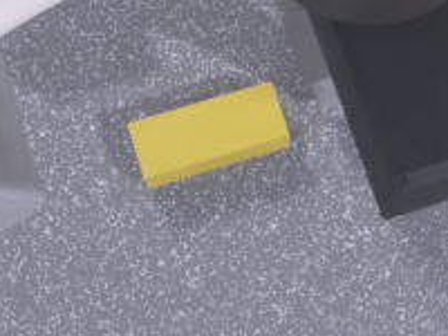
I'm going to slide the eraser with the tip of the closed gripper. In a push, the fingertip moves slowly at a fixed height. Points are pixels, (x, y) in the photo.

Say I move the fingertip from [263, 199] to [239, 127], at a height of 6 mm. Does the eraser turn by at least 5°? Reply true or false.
true
